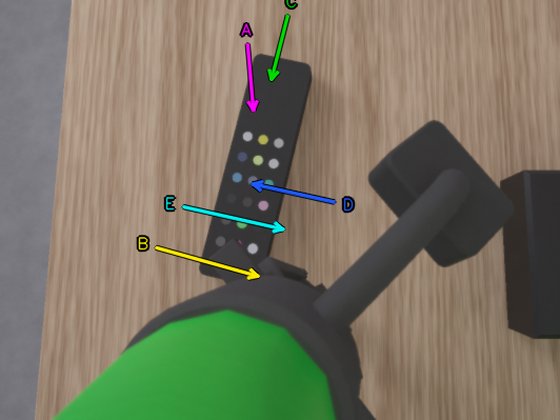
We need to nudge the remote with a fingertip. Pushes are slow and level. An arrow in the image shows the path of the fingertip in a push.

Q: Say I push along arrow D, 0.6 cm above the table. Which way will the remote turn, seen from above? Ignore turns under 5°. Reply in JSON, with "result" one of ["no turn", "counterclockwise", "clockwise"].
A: {"result": "clockwise"}
